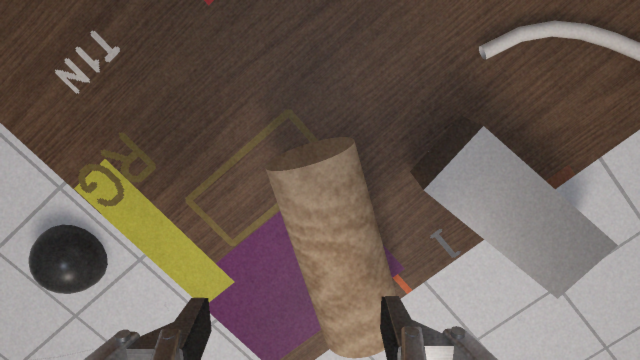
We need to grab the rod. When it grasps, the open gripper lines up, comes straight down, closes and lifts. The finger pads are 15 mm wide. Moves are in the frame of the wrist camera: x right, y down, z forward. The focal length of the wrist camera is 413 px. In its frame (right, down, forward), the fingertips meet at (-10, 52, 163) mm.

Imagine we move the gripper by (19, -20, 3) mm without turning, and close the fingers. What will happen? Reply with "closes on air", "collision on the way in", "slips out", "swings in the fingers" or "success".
closes on air

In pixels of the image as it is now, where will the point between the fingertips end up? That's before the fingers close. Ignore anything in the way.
(344, 260)

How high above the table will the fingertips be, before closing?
42 mm
